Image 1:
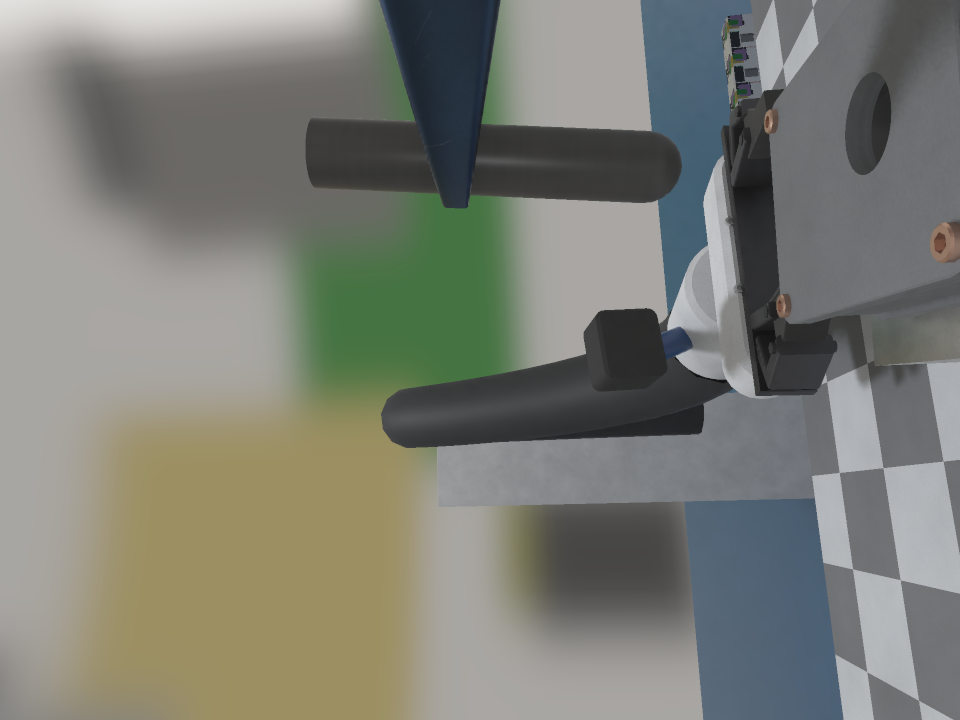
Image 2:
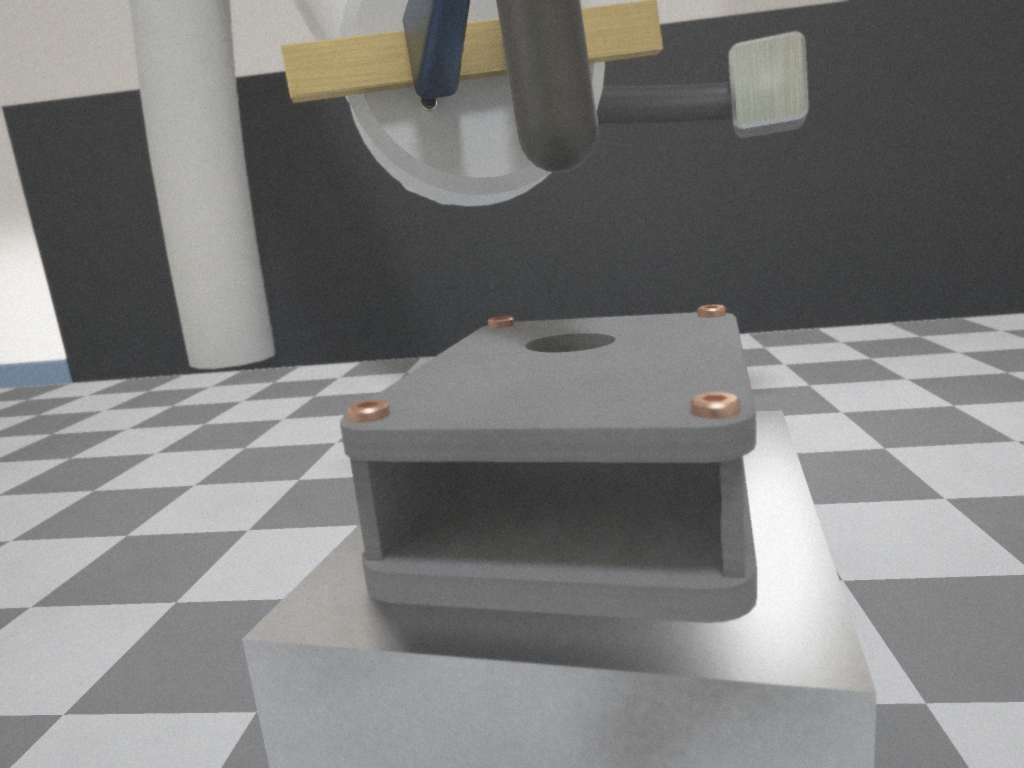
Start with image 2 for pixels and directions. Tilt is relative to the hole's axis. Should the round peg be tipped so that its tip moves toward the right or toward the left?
Its tip should move toward the left.
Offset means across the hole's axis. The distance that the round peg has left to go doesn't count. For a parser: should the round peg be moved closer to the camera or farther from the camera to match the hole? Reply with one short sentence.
It should be moved farther from the camera.
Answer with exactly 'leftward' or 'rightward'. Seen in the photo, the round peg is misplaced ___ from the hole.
rightward
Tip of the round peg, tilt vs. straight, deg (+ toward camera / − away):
6°
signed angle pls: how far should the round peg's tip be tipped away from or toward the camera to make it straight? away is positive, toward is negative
+6°
